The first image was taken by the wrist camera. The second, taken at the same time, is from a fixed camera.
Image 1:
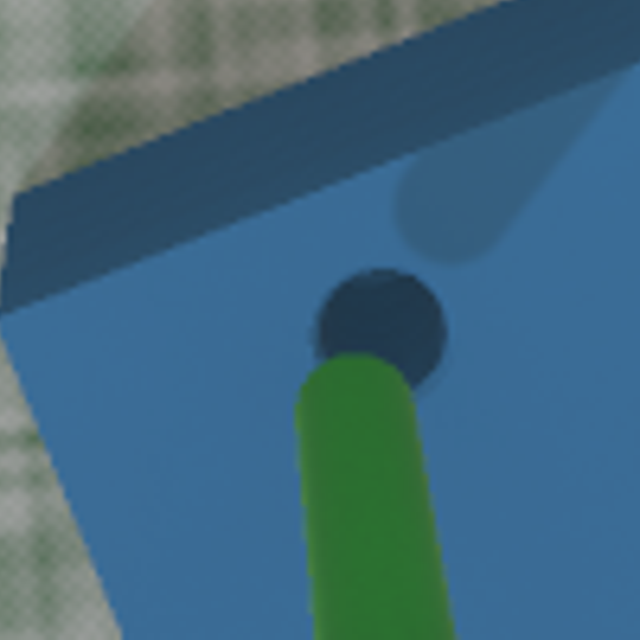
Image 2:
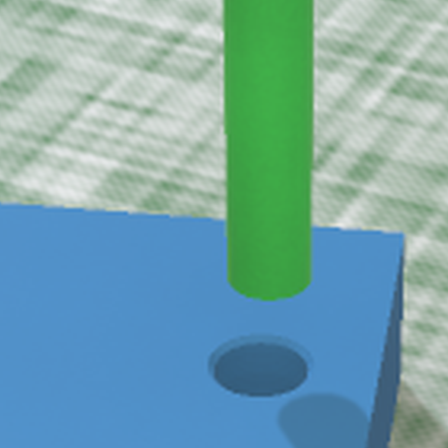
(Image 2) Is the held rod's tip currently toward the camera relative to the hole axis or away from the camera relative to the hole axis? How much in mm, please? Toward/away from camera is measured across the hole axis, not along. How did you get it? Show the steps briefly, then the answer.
Image 2: tip at (269, 276), hole at (261, 365)
Image 1: tip at (355, 413), hole at (384, 336)
Let g be the gap along the axis, d the offset away from image 2's camera, and s the offset to the right in image 2
s ≈ 1.0 mm
In image 2 it looks 9.5 mm out along the axis: 0.81 g + 0.58 d = 9.5
In image 1 it looks -3.1 mm across the axis (right is positive): -0.93 d - 0.36 s = -3.1
Solving: g = 9.6 mm, d = 2.9 mm
Final answer: away, 2.9 mm
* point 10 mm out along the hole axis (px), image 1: (395, 408)
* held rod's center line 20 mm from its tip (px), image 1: (377, 583)
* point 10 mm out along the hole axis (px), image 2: (260, 288)
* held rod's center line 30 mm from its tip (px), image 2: (268, 31)
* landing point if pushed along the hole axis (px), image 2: (269, 349)
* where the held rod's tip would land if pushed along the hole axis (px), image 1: (346, 344)

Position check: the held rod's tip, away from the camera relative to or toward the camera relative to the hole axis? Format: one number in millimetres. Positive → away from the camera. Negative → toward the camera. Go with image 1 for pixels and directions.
0.2

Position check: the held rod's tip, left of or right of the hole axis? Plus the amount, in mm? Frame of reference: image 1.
left, 3.1 mm
